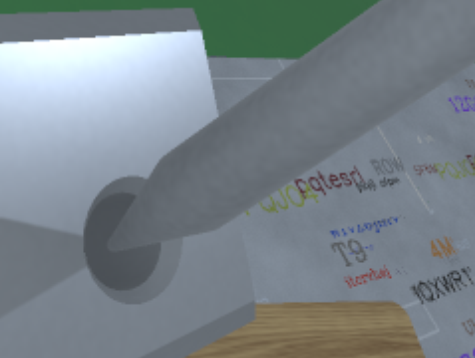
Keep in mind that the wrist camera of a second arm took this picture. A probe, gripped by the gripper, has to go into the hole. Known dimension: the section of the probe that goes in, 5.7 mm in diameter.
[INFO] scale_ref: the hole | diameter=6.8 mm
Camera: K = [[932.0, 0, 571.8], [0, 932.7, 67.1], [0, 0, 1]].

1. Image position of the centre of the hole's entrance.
[135, 239]

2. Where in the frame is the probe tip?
[112, 245]

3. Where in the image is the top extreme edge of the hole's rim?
[131, 190]

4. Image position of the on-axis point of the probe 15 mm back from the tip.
[261, 144]

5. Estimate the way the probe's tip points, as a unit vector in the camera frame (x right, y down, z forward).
[-0.79, 0.48, 0.38]

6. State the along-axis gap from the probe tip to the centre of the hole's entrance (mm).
0.3

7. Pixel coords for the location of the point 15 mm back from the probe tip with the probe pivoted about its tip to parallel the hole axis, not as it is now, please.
[300, 219]

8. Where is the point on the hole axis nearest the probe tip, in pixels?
[139, 238]

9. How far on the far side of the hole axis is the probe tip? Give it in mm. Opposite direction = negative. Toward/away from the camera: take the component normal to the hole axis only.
-2.3

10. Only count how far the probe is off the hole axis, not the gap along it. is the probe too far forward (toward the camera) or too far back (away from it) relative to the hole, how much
too far forward, 2.3 mm

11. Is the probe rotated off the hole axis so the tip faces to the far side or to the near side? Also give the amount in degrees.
7° to the far side

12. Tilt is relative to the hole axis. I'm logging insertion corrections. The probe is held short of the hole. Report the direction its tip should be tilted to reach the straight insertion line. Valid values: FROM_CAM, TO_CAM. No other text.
TO_CAM

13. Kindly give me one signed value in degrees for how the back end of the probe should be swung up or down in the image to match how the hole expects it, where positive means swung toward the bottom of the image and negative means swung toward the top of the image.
+19°
